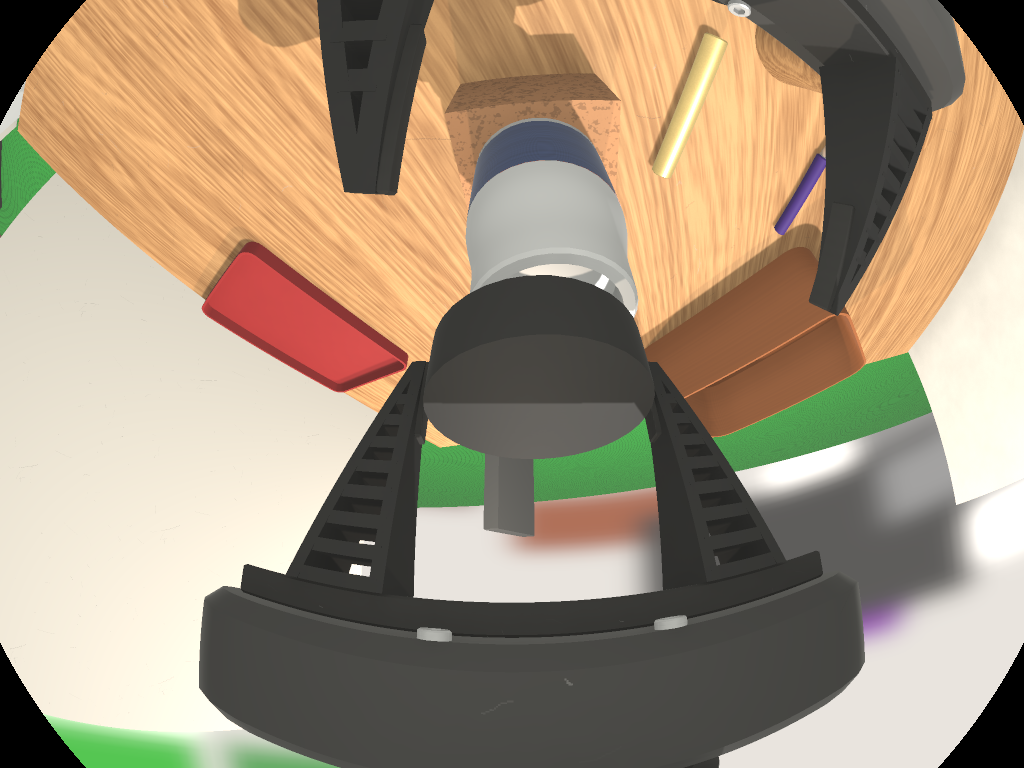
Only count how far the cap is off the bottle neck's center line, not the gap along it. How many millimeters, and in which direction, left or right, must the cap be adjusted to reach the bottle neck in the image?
5.2 mm, right

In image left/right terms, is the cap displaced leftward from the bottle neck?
Yes

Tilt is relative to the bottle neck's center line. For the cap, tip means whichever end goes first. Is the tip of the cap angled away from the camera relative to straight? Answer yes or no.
yes

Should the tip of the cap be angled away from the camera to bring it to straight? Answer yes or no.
no
